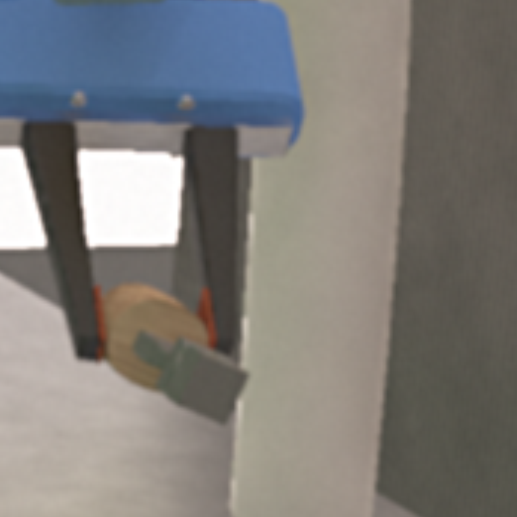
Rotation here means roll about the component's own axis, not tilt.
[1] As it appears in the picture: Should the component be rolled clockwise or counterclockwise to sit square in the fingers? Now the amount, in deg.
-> 22 deg counterclockwise
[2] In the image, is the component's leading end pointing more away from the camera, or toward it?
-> Toward
